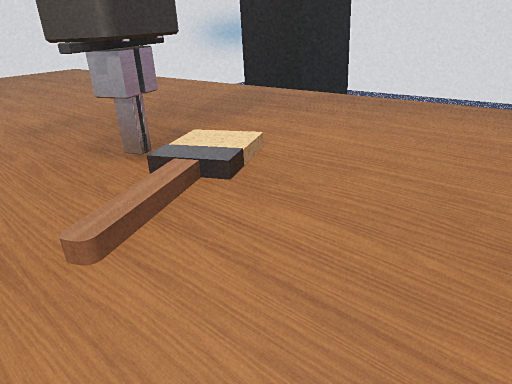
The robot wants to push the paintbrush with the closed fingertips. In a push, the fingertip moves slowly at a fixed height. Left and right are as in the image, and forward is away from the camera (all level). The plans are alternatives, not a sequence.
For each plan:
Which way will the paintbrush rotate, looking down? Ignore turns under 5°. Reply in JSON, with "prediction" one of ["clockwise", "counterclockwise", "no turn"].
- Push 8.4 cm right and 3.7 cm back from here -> {"prediction": "clockwise"}
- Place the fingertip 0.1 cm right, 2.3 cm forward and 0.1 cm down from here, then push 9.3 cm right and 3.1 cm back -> {"prediction": "clockwise"}
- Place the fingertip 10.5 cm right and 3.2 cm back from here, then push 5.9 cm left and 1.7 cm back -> {"prediction": "clockwise"}
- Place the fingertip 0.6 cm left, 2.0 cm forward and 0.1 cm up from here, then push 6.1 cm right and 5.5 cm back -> {"prediction": "clockwise"}
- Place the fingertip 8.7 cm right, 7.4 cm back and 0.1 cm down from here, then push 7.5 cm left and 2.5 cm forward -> {"prediction": "clockwise"}
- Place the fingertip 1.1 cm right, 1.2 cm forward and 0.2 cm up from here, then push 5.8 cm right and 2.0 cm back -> {"prediction": "clockwise"}
